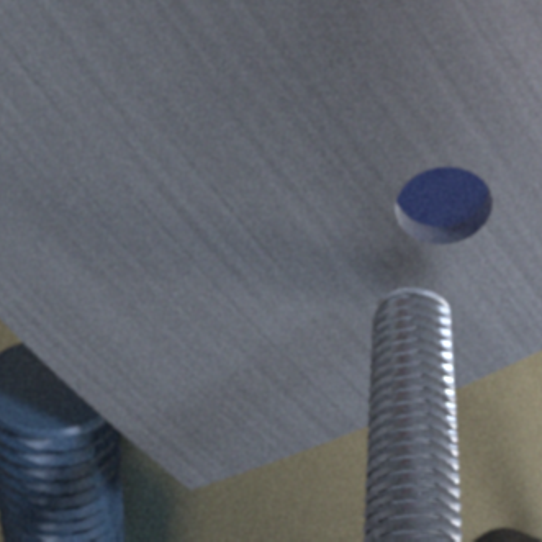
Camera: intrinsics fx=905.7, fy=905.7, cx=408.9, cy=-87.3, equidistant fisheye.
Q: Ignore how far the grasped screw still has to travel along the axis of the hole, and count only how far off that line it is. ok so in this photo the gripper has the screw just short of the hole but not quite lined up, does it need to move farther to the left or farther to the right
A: farther to the right
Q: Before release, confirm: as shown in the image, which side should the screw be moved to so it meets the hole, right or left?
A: Right
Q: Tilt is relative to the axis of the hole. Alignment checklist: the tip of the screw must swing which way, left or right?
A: left
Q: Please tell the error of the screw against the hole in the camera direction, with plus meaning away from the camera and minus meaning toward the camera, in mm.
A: +10.2 mm
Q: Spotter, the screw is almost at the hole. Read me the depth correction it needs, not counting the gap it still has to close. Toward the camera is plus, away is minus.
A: +10.2 mm
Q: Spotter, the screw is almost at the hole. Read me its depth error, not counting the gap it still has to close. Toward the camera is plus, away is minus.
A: -10.2 mm
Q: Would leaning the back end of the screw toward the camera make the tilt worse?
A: No
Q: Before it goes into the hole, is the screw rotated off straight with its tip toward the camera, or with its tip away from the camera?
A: It's rotated with its tip toward the camera.
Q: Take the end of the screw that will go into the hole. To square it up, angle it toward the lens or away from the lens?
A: Away from the lens
